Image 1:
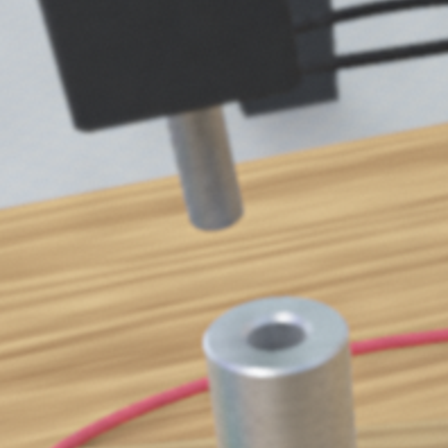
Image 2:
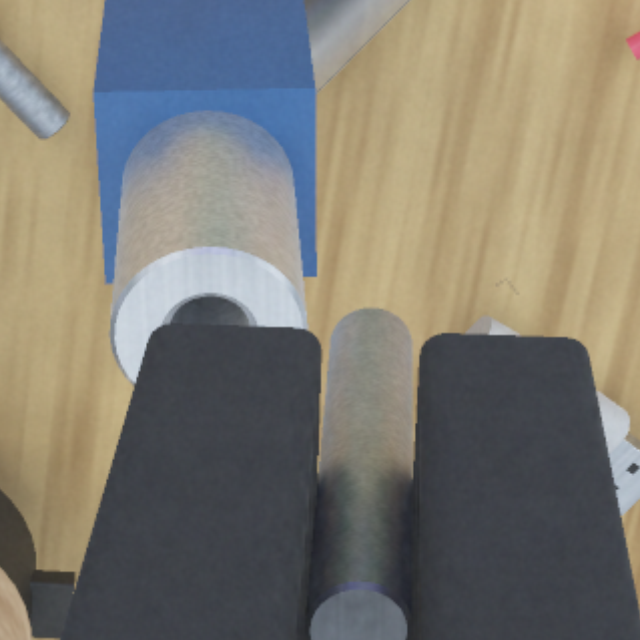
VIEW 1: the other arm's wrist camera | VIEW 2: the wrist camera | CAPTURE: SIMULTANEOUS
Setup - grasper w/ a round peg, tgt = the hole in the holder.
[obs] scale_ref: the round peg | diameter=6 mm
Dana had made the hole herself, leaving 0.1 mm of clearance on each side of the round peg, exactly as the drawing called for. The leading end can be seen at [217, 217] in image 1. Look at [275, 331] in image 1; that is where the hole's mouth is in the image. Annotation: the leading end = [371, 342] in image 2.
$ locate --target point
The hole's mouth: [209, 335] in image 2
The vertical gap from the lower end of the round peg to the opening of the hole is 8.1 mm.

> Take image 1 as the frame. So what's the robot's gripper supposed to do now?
Tilt the round peg's back end 4.6 degrees right and 6.1 degrees to the far side, pivoting on its leading end. Move the round peg 4.8 mm right and 11.4 mm to the near side. Then slide it straight in.
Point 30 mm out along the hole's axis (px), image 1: [247, 58]
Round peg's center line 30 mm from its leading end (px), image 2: [361, 569]
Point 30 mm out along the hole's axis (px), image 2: [211, 581]
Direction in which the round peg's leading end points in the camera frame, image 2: [-0.07, -0.37, 0.93]
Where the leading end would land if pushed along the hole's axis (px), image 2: [362, 288]
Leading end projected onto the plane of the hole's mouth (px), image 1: [225, 283]
